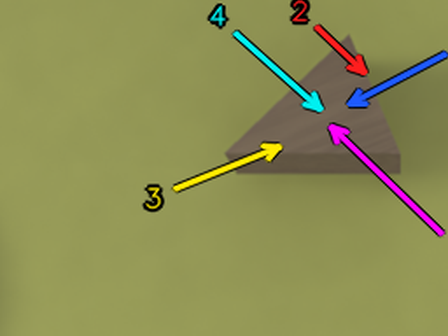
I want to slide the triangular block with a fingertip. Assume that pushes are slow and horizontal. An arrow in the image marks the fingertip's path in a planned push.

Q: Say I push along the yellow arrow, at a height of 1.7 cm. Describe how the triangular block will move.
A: It slides along with almost no turn.
